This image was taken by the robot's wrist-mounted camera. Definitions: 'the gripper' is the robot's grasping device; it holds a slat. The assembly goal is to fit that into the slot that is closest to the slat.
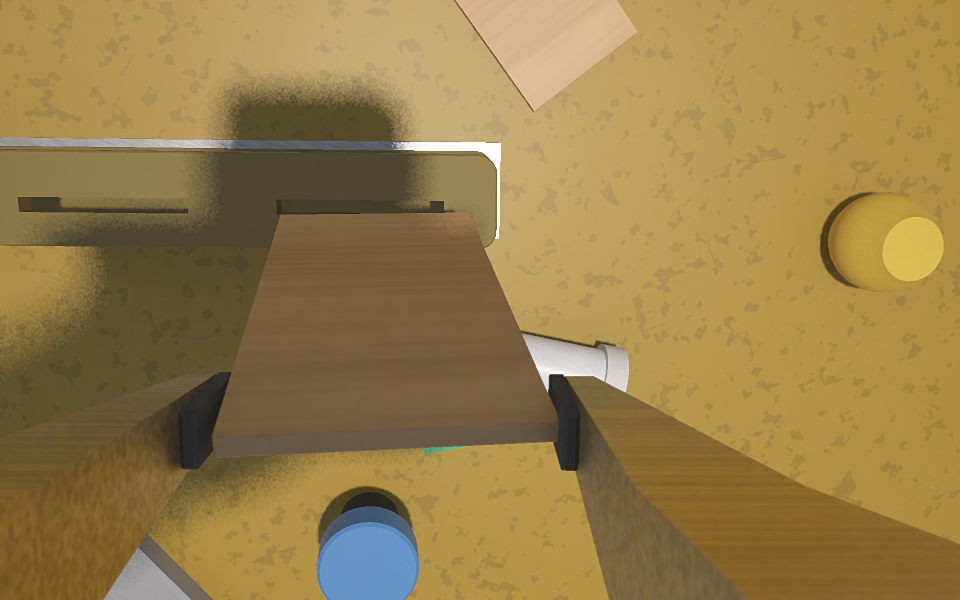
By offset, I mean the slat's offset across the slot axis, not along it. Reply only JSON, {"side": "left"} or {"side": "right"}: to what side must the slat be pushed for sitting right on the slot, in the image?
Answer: {"side": "left"}
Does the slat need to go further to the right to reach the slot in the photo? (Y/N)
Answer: N
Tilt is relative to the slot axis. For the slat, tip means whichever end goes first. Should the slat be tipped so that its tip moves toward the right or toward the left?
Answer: Its tip should move toward the right.
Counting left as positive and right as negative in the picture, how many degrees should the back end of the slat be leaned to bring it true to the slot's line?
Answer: 6°
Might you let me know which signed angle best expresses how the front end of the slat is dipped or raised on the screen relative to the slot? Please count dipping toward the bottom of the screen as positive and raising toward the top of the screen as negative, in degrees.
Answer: -10°
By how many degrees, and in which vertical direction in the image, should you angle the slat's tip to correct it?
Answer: 10° down
